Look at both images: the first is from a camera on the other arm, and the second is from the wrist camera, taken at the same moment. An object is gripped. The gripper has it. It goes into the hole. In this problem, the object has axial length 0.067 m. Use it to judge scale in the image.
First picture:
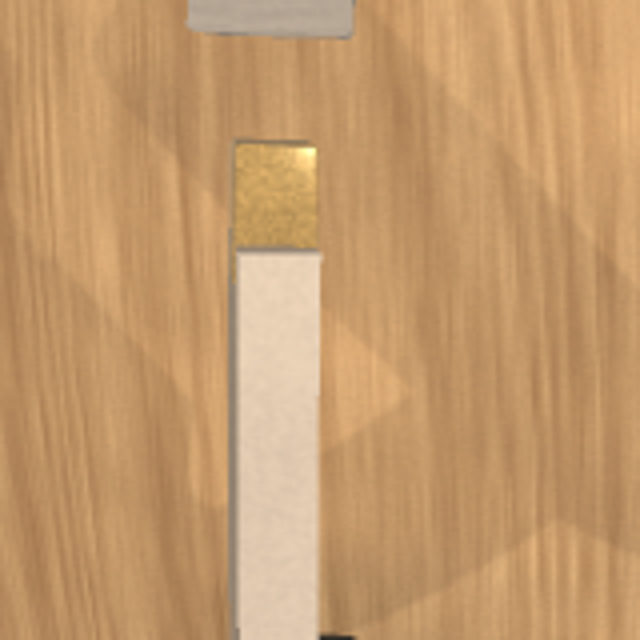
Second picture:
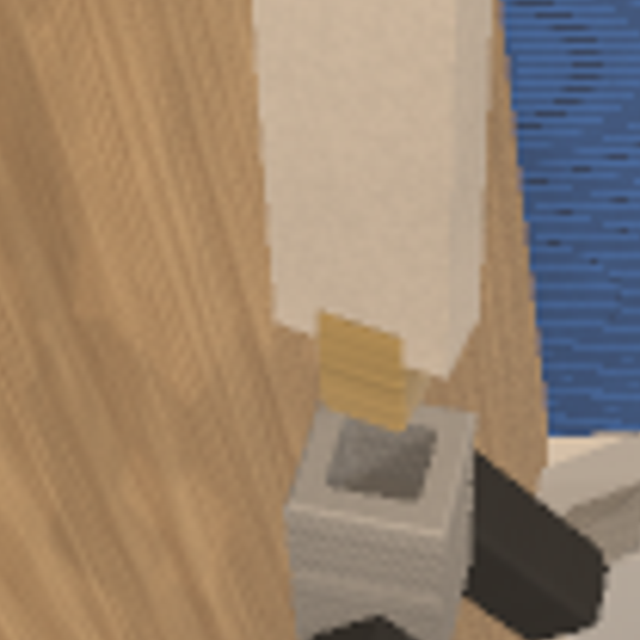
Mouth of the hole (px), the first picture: (275, 35)
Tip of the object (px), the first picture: (273, 142)
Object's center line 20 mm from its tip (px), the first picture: (270, 381)
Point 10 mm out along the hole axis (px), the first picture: (272, 159)
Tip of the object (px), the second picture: (379, 390)
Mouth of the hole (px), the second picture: (381, 457)
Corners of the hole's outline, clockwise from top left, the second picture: (346, 412), (439, 428), (419, 503), (322, 485)
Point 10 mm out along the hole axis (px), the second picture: (379, 377)
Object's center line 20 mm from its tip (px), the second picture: (375, 203)
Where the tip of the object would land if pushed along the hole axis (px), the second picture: (380, 457)
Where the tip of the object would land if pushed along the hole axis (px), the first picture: (276, 35)
